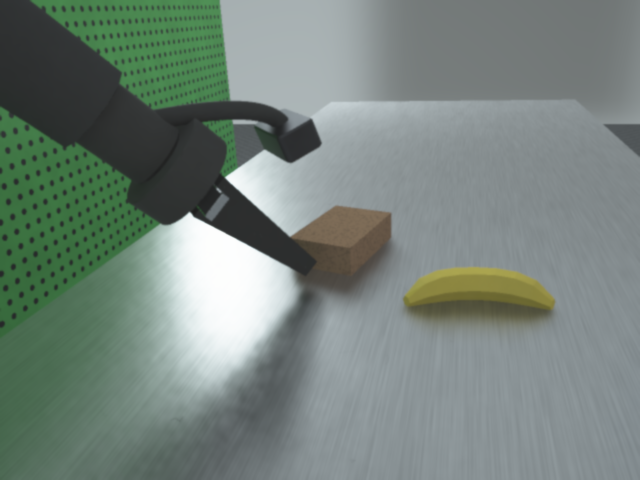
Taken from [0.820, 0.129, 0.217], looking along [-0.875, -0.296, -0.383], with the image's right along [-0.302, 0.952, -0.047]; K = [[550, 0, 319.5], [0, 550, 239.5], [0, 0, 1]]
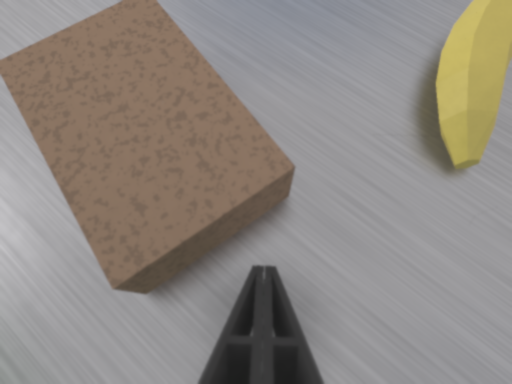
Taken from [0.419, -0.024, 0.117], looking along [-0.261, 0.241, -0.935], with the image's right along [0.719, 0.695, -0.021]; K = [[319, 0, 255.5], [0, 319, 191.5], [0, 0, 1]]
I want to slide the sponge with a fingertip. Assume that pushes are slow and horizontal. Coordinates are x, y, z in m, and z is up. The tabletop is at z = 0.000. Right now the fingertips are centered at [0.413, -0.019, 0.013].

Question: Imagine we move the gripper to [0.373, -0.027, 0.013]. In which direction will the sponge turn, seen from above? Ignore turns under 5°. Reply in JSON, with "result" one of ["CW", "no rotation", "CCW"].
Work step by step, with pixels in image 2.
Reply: The push goes from [263, 286] to [159, 218].
In image 2, it goes mostly left.
The center of mass is at [146, 131].
The push's line passes below the center of mass.
Pushing left, below the center of mass, turns it clockwise.
Answer: {"result": "CW"}

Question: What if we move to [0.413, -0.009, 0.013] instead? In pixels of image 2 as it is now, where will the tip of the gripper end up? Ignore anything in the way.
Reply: [284, 263]

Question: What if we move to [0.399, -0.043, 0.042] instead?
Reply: [139, 314]

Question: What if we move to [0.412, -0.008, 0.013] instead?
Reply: [281, 259]
